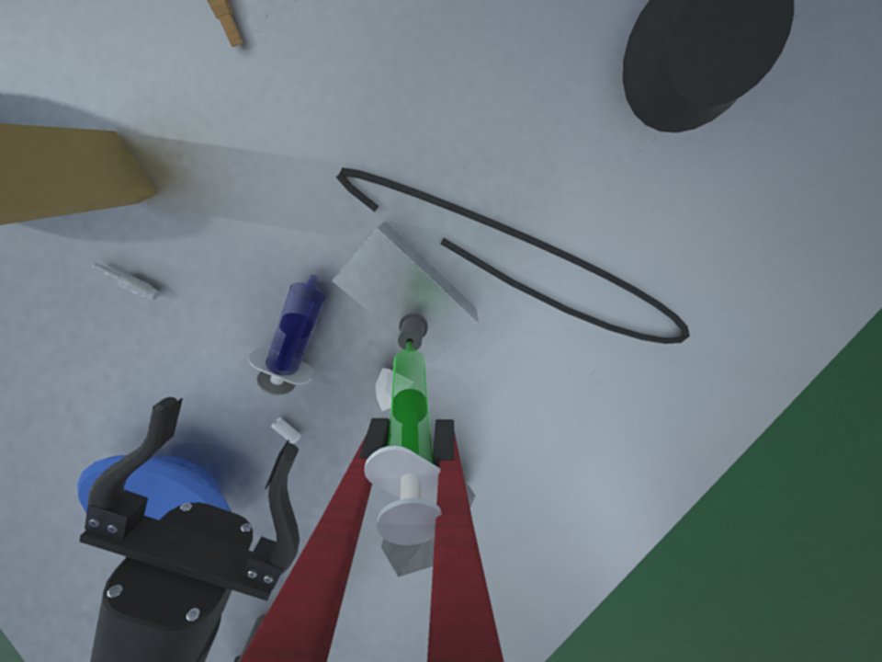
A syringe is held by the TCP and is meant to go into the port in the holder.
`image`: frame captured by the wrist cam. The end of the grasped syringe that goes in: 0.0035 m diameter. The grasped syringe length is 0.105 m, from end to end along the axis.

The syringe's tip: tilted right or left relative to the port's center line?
Left
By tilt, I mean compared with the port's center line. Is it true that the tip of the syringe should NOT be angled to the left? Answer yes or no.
yes
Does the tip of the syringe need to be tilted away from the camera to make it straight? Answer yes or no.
no
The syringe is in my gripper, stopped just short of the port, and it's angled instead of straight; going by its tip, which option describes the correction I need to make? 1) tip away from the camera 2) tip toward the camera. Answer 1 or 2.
2
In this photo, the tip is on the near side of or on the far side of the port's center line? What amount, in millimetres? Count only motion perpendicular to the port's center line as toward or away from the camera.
Far side, 0.1 mm
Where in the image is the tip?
[409, 343]
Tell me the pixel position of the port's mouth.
[409, 341]
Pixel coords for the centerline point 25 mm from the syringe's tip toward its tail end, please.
[409, 368]
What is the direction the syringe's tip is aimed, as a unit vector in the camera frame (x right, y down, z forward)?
[-0.09, -0.46, 0.89]
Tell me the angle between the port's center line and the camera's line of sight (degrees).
30.1 degrees
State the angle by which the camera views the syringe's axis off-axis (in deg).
29.2 degrees
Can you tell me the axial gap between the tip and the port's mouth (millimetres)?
2.1 mm
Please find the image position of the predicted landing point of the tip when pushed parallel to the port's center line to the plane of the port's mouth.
[409, 341]
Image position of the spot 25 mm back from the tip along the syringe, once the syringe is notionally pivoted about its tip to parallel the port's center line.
[403, 368]
